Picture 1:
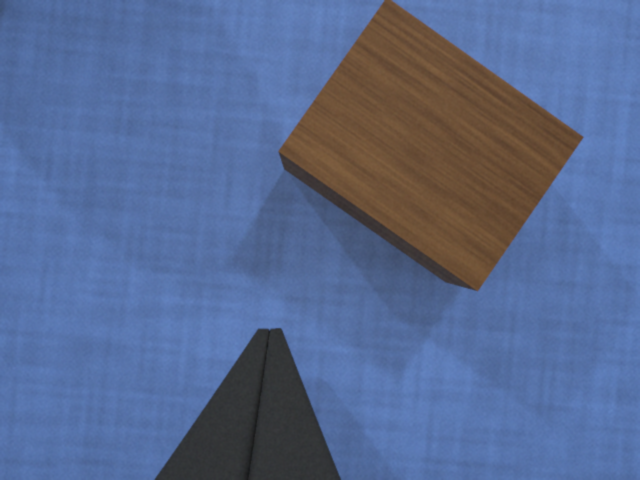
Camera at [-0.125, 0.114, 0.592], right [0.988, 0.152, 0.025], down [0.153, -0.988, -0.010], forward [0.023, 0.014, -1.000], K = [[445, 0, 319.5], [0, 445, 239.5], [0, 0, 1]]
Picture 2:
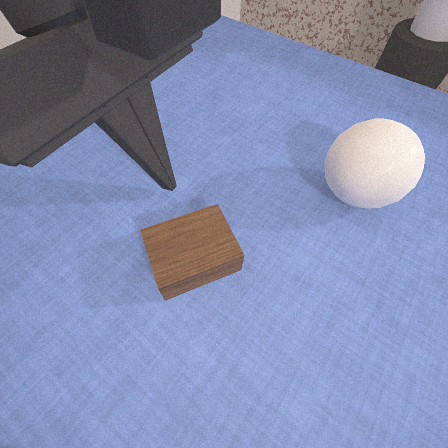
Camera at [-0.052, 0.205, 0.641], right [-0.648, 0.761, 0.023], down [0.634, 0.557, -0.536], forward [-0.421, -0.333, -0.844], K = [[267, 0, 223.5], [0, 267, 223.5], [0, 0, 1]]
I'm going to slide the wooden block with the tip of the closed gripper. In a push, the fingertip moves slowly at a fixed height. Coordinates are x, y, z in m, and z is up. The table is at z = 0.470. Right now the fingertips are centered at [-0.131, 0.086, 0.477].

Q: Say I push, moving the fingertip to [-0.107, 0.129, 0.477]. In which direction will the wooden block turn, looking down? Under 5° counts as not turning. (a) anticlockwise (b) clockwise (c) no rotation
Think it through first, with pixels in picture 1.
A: The push goes from [270, 345] to [386, 194].
In picture 1, it goes mostly up.
The center of mass is at [419, 154]. Projected to the push's height, it's at [414, 158].
The push's line passes through the center of mass.
Pushing up, through the center of mass, slides it with almost no turn.
Answer: c

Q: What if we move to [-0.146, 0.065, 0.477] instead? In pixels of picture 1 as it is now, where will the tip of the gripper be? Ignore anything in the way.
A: [201, 418]
